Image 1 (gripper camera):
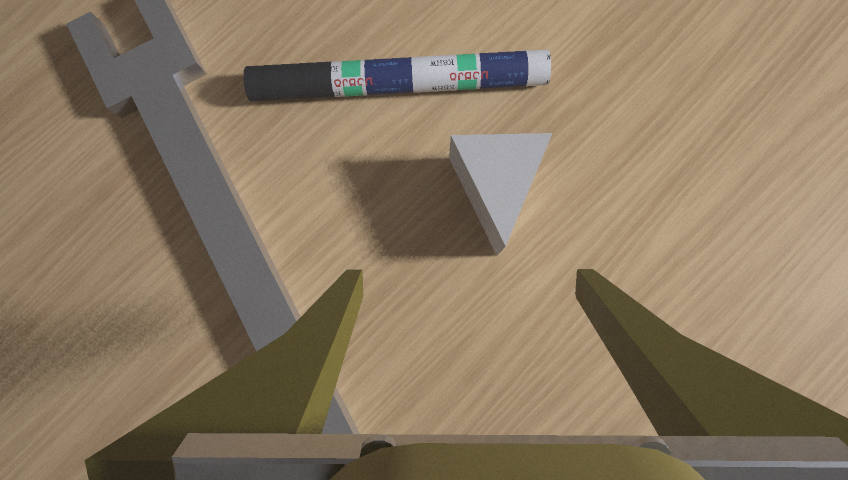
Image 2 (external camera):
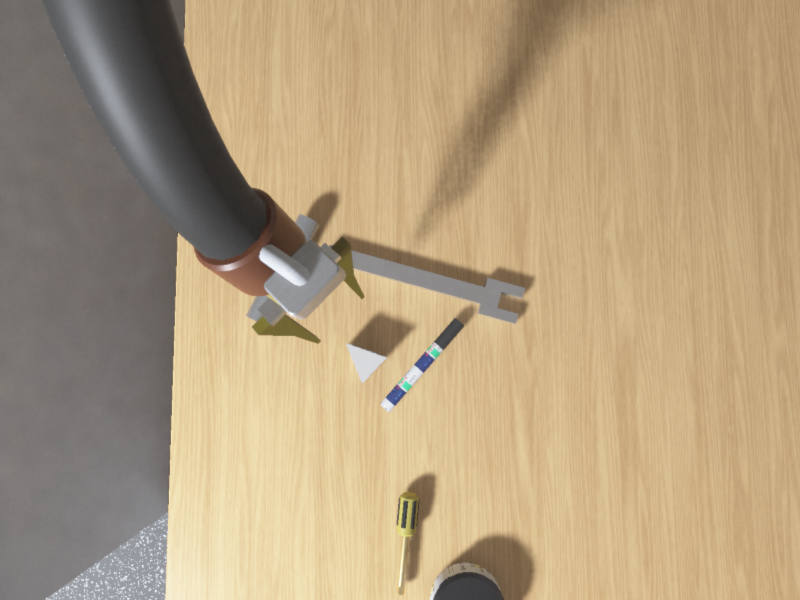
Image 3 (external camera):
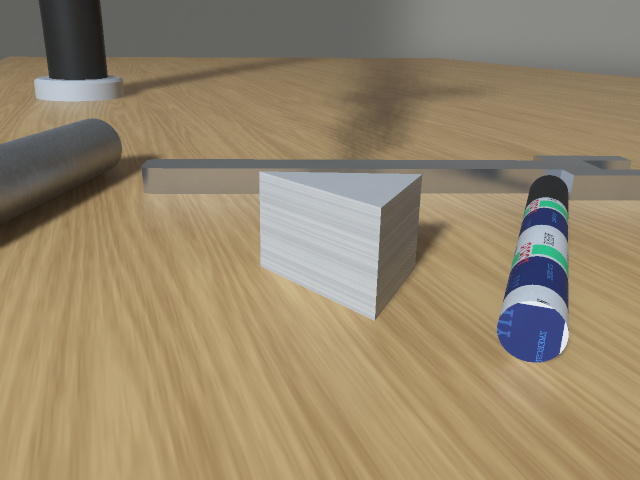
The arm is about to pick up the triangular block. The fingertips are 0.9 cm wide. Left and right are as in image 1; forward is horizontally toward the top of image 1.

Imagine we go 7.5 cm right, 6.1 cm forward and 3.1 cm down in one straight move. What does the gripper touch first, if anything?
Nothing
